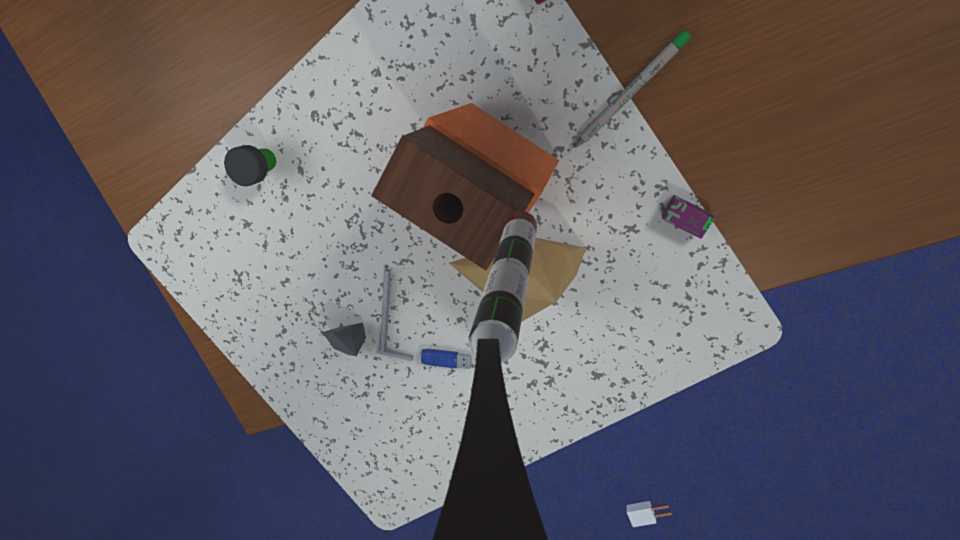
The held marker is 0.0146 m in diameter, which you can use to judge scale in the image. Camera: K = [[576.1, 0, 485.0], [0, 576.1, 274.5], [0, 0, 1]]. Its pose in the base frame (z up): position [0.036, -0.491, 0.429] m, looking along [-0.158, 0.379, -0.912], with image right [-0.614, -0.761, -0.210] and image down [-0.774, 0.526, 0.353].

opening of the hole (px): (447, 208)
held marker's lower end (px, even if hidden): (521, 225)
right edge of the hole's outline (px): (463, 209)
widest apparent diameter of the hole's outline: 32 px
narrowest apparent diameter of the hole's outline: 29 px
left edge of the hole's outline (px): (432, 207)
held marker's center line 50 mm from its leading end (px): (511, 265)
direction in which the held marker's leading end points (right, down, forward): [0.13, -0.39, 0.91]
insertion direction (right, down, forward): [0.21, -0.35, 0.91]
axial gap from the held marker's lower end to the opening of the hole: 18 mm
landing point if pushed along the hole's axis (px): (527, 215)
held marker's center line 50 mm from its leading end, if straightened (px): (502, 260)
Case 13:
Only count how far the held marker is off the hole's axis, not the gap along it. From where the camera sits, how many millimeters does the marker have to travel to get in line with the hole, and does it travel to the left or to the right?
41 mm, to the left
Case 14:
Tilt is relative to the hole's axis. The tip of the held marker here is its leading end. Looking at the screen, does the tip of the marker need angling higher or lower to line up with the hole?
Lower
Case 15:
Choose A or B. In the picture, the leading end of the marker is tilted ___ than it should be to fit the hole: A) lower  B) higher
B
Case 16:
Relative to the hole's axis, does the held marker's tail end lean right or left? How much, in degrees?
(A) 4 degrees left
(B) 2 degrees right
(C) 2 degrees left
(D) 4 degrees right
D
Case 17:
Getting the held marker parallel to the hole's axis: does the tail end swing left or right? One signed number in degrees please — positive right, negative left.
-4
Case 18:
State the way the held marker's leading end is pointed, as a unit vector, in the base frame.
[0.08, 0.04, -1.00]
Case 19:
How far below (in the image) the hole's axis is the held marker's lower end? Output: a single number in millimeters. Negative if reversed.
1
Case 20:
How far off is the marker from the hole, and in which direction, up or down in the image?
1 mm down
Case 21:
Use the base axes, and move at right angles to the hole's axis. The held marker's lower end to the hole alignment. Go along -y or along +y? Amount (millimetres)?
+y, 31 mm
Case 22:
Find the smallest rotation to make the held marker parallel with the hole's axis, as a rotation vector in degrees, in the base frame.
[-2, 4, 0]
